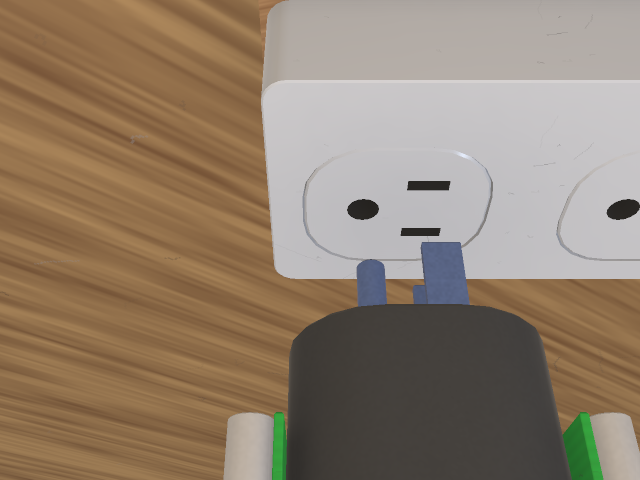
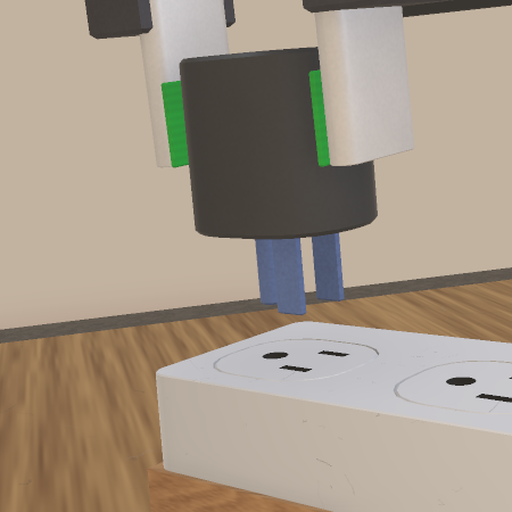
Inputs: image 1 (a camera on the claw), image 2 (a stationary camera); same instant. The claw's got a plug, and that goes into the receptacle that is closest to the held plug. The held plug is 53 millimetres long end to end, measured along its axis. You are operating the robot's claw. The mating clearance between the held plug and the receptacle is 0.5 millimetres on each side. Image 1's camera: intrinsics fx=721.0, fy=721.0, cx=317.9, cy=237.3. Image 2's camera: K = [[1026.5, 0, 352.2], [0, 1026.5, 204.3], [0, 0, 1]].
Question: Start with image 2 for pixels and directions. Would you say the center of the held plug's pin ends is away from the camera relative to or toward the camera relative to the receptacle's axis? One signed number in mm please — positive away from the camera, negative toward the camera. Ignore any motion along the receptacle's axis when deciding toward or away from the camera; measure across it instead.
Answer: -1
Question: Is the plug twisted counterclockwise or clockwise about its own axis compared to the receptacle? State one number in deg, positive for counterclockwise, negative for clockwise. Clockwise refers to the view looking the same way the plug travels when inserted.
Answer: 0
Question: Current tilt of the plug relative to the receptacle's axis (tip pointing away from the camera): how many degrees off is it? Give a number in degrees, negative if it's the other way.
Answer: 1
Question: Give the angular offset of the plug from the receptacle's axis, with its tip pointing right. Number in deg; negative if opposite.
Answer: 1
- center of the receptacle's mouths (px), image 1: (395, 209)
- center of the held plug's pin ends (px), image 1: (405, 265)
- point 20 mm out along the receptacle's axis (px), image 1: (404, 303)
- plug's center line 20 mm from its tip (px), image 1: (414, 372)
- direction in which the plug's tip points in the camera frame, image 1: [0.00, -0.80, 0.60]
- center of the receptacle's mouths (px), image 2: (296, 358)
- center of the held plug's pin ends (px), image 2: (292, 305)
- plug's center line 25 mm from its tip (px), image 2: (282, 187)
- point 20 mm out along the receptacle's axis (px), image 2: (289, 266)
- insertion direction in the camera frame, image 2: [0.06, 0.99, 0.11]
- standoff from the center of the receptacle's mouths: 12 mm
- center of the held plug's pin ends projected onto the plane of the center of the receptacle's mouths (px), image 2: (296, 359)
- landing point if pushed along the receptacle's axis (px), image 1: (400, 212)
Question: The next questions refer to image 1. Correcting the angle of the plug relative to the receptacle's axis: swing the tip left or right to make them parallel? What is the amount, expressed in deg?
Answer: 0°
